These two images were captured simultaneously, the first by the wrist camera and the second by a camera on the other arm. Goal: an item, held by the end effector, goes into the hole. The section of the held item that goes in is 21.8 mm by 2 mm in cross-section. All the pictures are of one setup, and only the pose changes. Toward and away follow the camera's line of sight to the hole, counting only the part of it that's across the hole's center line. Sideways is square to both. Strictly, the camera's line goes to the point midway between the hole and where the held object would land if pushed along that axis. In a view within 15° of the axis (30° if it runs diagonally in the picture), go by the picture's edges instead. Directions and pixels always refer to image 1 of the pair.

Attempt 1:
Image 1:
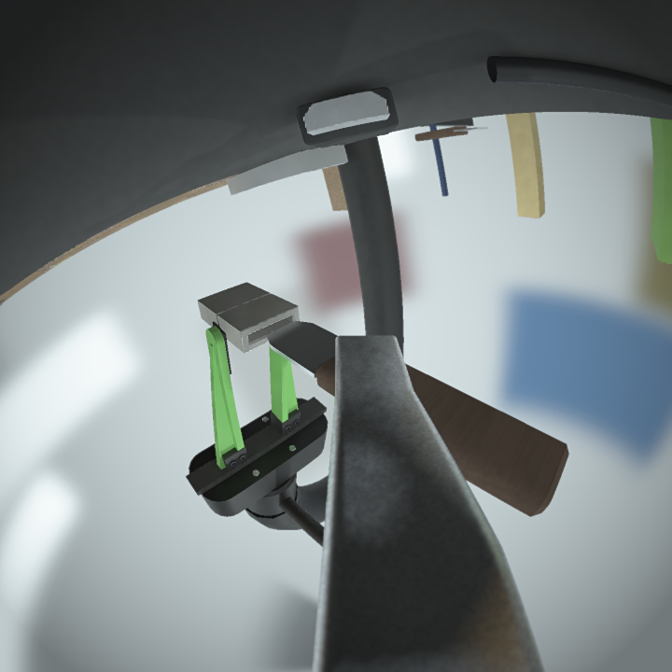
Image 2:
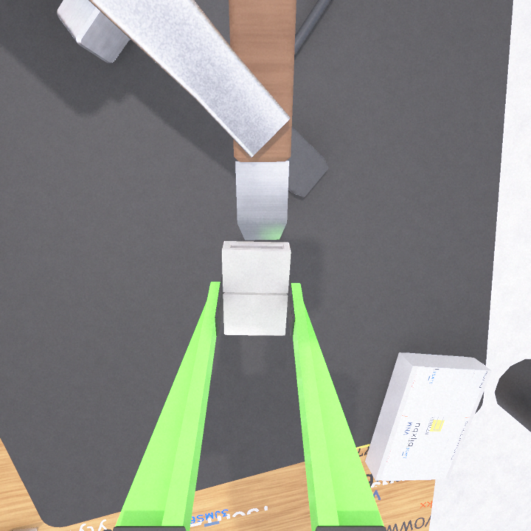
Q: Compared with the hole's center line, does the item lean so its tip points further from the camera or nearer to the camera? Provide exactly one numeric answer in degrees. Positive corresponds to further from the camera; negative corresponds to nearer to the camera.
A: 2
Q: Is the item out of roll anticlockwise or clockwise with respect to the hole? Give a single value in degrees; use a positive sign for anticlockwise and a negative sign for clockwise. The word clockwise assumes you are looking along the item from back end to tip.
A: 3
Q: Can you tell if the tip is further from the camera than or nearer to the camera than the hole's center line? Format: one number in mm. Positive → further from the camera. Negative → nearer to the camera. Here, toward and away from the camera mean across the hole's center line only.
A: 1.4
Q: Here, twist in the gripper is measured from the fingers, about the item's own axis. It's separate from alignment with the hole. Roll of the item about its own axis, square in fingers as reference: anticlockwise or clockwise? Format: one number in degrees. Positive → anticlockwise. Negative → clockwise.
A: 3
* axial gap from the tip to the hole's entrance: 3.1 mm

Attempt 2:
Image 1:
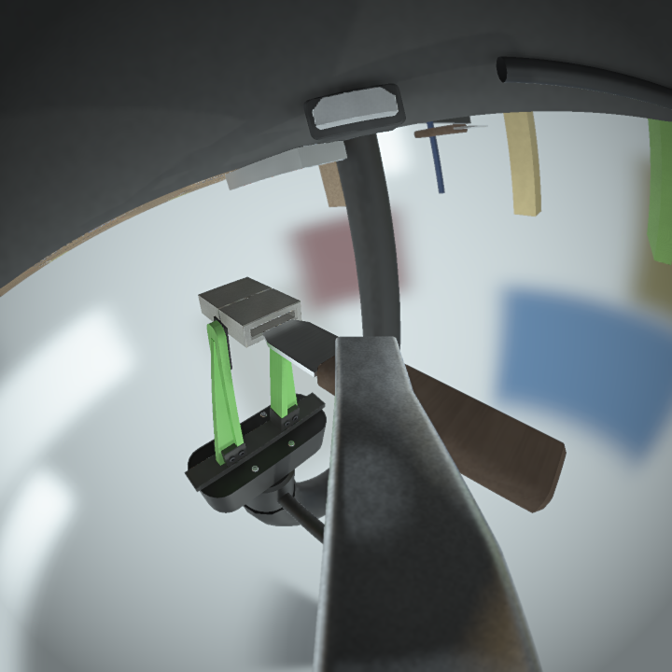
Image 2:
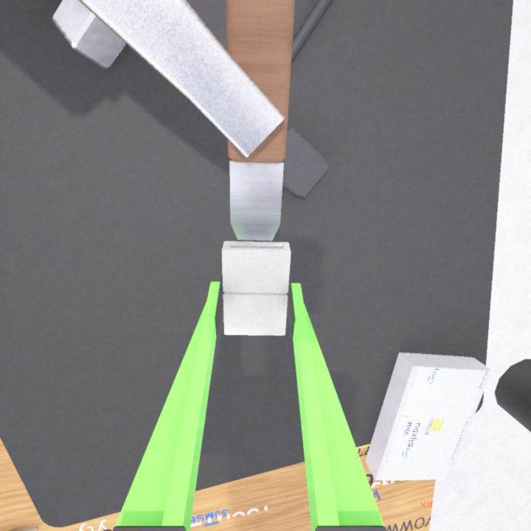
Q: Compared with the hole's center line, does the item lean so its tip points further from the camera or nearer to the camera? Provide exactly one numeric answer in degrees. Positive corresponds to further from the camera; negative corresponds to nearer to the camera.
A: 0
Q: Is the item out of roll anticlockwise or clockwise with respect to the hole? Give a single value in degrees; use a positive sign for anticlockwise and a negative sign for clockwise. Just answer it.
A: 0
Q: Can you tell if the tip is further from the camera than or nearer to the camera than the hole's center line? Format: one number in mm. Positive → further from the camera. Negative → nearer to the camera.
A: -0.5
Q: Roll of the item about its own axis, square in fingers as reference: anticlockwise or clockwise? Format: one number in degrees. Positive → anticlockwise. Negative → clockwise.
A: 0
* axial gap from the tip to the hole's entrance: 3.0 mm

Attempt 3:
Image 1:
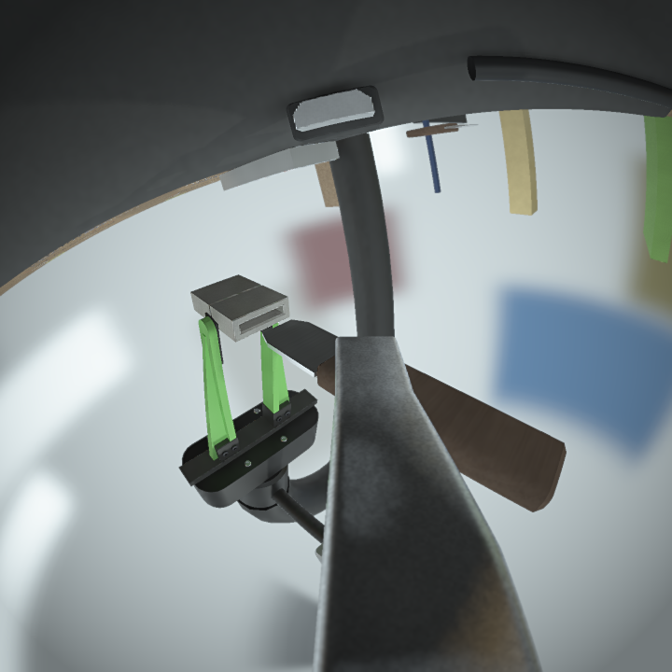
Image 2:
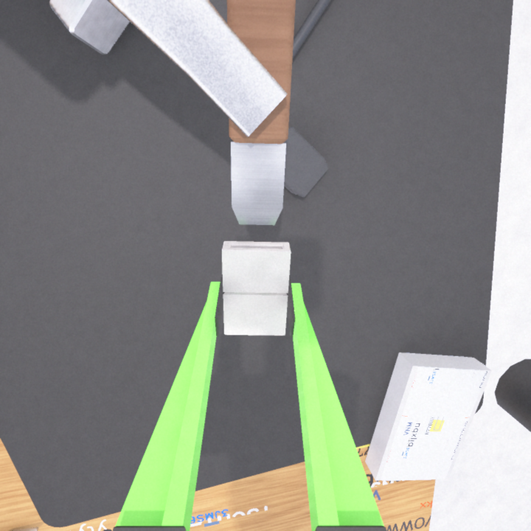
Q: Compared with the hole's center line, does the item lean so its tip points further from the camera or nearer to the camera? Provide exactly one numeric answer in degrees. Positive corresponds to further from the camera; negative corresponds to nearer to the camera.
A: 0
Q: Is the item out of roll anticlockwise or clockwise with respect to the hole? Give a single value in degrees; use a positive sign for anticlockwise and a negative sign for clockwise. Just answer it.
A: 0
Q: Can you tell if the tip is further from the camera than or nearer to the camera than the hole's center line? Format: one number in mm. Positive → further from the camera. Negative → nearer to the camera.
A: 0.0
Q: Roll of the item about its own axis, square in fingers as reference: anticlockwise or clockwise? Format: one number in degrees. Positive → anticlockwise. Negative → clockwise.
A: 0
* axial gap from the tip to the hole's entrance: 10.3 mm

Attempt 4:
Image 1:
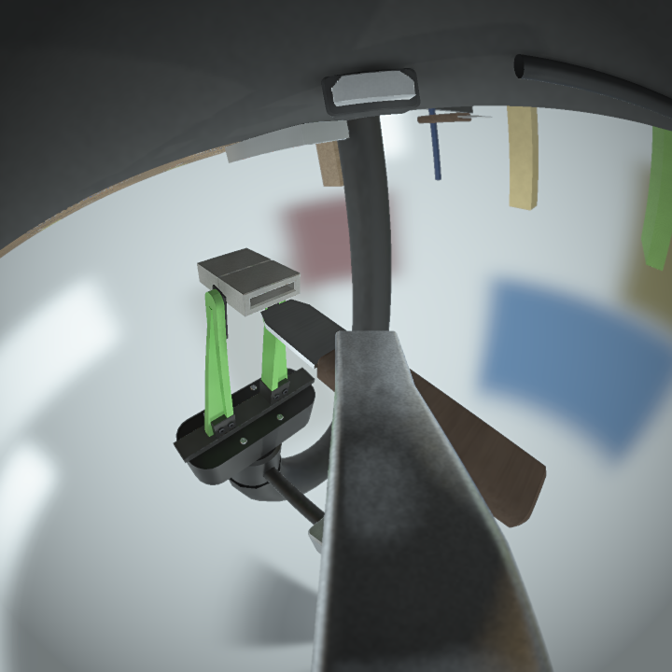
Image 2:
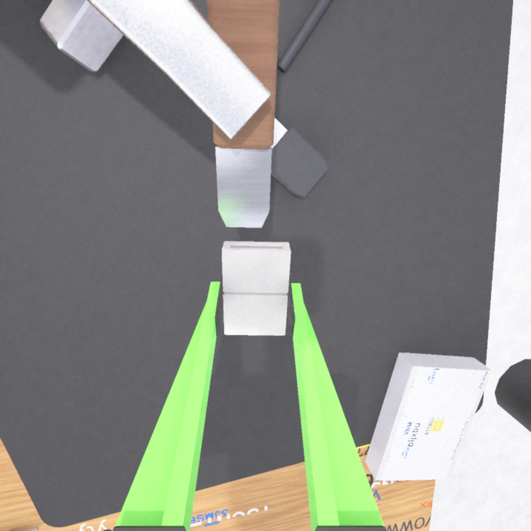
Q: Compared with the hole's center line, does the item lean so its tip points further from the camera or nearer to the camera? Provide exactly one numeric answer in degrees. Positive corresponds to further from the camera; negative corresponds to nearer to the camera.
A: -4
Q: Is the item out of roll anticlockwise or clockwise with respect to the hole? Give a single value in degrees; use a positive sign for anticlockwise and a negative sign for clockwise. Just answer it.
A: 0
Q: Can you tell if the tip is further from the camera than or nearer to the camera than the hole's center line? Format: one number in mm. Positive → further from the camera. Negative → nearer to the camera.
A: -4.3
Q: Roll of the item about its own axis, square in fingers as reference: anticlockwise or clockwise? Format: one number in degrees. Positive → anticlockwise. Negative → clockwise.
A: 0
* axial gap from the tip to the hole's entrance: 9.0 mm

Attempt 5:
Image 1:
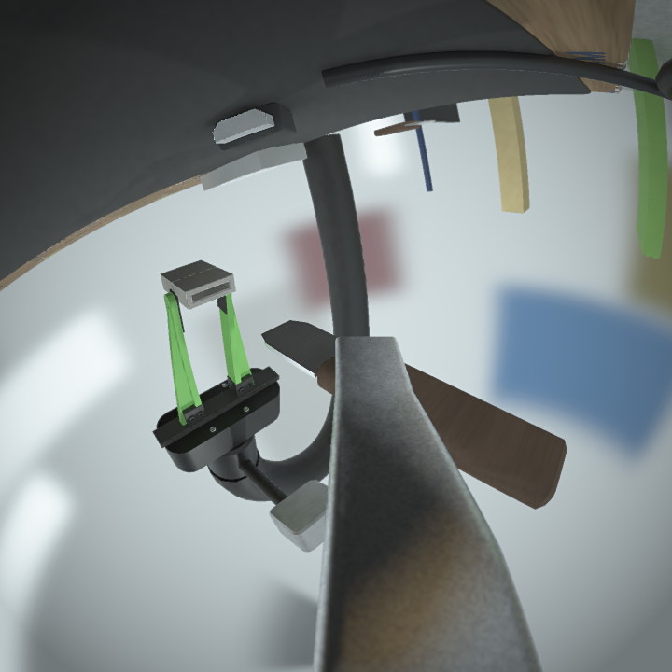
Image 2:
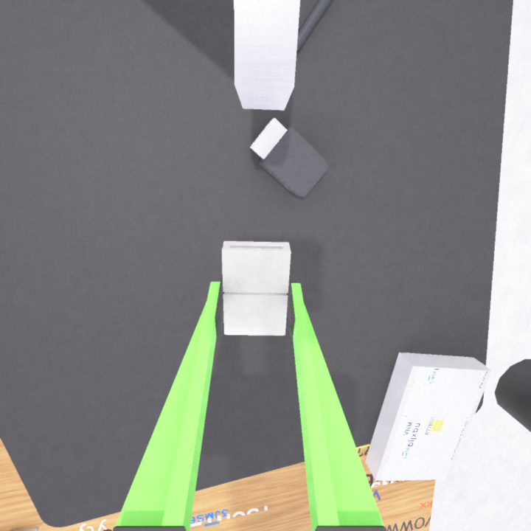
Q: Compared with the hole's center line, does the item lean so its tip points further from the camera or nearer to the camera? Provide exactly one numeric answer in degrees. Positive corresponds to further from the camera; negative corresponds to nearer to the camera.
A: 0
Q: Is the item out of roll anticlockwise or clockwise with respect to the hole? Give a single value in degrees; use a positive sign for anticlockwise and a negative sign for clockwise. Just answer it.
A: 0
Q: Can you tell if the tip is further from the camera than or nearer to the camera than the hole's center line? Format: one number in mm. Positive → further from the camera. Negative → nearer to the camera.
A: 1.9
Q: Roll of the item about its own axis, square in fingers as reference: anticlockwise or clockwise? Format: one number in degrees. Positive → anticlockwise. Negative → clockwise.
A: 0
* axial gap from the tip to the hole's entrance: 56.6 mm

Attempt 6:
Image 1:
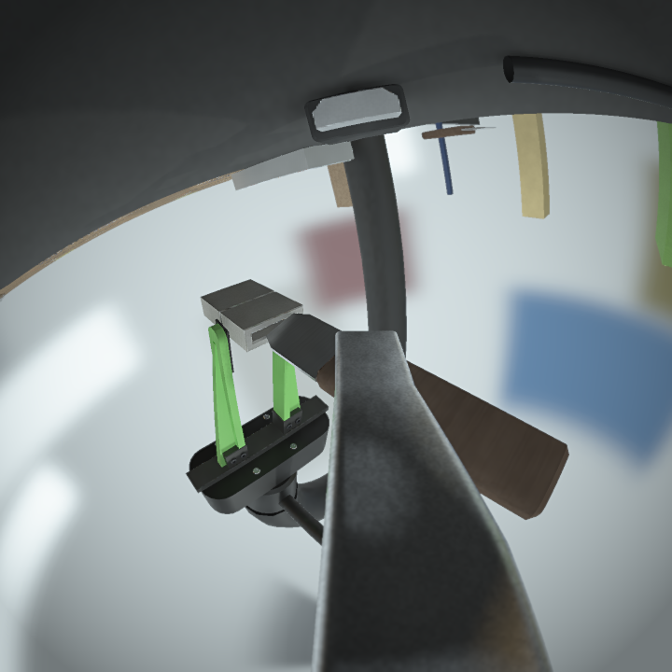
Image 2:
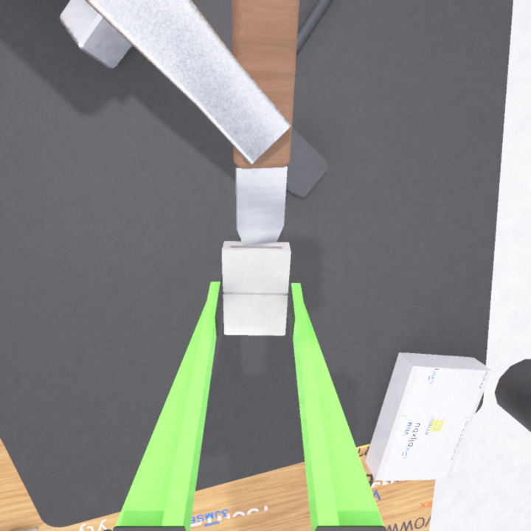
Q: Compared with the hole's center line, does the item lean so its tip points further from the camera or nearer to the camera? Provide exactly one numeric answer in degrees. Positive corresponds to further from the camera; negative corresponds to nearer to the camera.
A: 0
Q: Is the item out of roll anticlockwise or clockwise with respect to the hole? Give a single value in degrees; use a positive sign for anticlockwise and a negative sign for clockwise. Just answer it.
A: 18
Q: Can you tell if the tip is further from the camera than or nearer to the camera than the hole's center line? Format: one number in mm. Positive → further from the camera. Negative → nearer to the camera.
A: 0.3
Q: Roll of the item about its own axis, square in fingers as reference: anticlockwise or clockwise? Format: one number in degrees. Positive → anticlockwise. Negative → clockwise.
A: 18
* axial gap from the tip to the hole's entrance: 0.7 mm
